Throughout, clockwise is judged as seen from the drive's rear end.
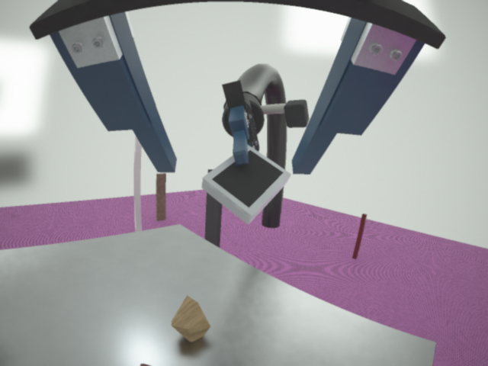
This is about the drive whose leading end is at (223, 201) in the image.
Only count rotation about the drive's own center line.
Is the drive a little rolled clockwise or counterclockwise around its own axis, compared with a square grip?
counterclockwise

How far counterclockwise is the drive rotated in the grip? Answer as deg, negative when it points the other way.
31
